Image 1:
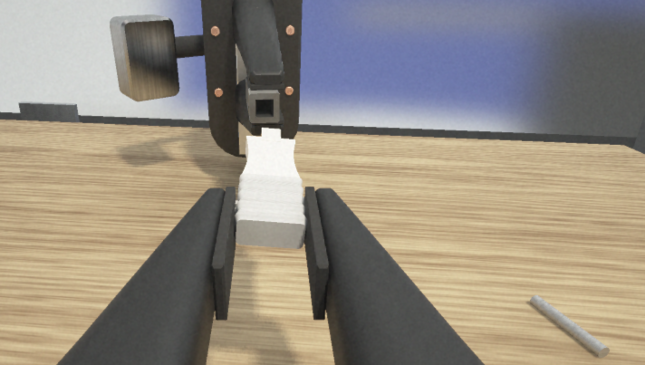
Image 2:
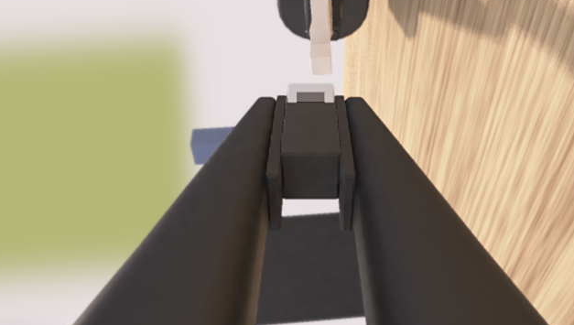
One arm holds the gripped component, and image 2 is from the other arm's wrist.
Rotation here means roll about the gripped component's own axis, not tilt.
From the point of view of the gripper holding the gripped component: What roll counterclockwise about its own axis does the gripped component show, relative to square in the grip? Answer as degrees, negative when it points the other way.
-5

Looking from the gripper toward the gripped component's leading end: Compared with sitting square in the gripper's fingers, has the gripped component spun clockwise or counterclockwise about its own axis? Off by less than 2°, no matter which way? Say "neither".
clockwise

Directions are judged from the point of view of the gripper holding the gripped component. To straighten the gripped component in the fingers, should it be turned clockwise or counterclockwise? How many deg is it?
5° counterclockwise
